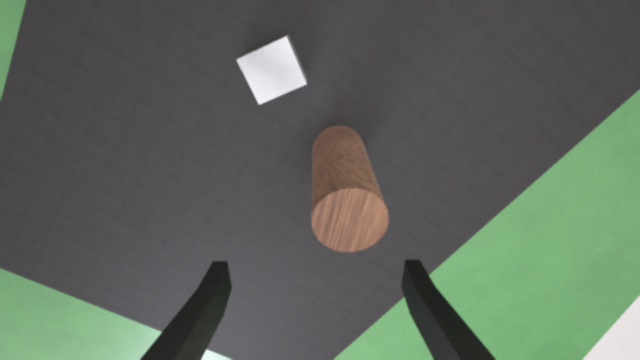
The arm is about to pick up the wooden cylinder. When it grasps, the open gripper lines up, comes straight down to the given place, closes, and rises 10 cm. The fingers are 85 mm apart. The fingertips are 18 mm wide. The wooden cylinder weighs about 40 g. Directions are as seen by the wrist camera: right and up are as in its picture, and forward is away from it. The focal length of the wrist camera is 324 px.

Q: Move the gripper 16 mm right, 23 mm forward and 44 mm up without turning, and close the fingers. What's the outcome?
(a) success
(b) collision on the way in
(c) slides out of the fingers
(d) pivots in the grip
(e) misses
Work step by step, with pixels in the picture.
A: Open fingertips: (270, 185) and (421, 184)
Their height above the table: 34 mm
Way in: clear.
The fingers overlap it by 47 mm from their tips.
Width at the pads: 32 mm
Once gripped, the pads press on it head-on.
Weight: about 40 g
Center of mass: (342, 178), 9 mm horizontally from the middle of where it's gripped
The pads can hold that.
Answer: a

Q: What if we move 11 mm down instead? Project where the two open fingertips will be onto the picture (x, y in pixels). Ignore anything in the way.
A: (229, 297) and (402, 295)

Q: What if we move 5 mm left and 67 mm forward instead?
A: (249, 247) and (371, 246)
